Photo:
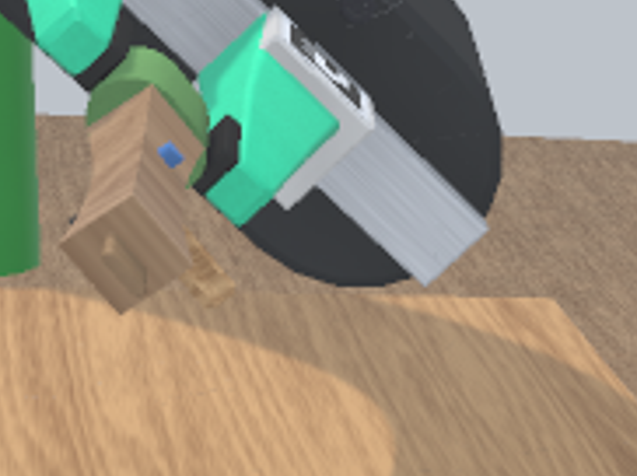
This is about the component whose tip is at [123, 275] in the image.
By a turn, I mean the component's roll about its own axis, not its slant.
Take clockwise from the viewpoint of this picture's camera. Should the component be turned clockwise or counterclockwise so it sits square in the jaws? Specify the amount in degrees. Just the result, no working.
Counterclockwise, 8°
